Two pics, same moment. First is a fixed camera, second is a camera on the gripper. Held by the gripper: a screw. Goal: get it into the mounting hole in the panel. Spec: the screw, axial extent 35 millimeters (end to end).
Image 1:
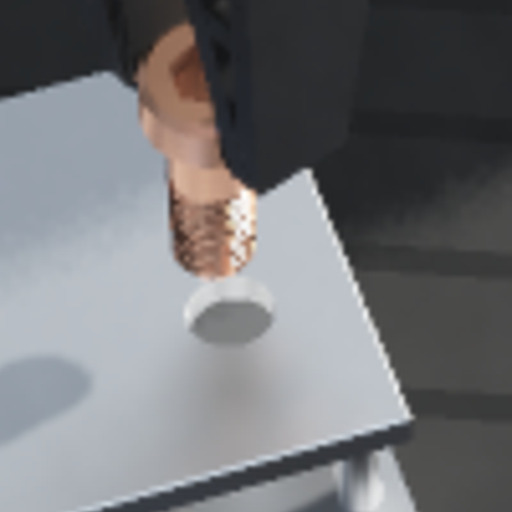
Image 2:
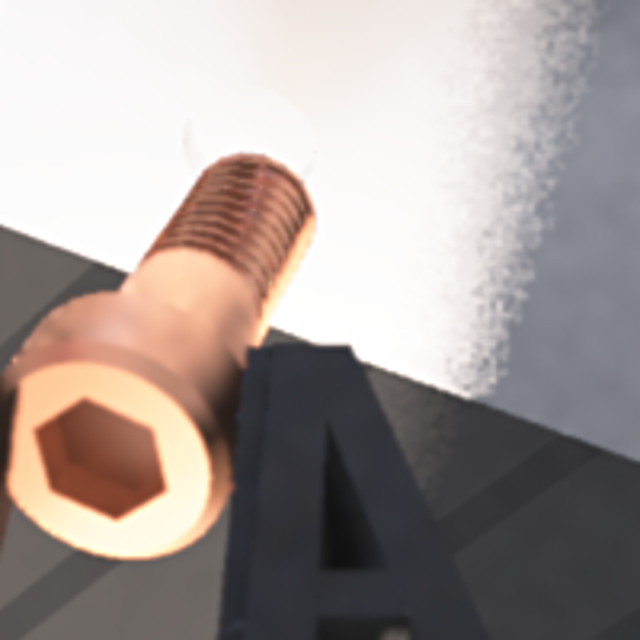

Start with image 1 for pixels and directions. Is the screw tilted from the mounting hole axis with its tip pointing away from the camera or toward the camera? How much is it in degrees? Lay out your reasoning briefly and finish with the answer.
Tip at (213, 244)
30 mm back along its center line: (208, 96)
If it were straight, that would be at (192, 69)
The difference has a component of 27.2 px toward the camera
At about 6.83 px/mm, that's 27.2 / 6.83 = 4.0 mm
Its back end leans asin(4.0 / 30) = 8° that way, so its tip points away from the camera
Answer: away, 8 deg

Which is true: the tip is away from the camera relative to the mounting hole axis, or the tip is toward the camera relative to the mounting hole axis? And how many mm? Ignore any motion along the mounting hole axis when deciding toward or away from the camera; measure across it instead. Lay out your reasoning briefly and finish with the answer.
Image 1: tip at (213, 244), mounting hole at (230, 311)
Image 2: tip at (255, 210), mounting hole at (249, 147)
Let g be the gap along the axis, d the offset away from image 1's camera, and s the offset to the right in image 1
s ≈ -1.0 mm
In image 1 it looks 7.7 mm out along the axis: 0.63 g + 0.78 d = 7.7
In image 2 it looks 1.8 mm across the axis (right is positive): 0.96 d - 0.26 s = 1.8
Solving: g = 10.2 mm, d = 1.6 mm
Answer: away, 1.6 mm

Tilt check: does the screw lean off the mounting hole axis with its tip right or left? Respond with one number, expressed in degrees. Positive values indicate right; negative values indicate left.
-3
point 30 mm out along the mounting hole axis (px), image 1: (210, 140)
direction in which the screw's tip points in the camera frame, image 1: [0.00, 0.59, 0.81]
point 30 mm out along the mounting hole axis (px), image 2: (188, 350)
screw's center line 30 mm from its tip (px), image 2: (124, 421)
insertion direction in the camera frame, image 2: [0.08, -0.57, 0.82]
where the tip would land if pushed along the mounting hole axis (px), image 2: (273, 147)
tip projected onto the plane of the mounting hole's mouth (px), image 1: (220, 301)

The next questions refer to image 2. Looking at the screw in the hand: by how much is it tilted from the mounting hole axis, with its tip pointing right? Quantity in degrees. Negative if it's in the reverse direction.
8
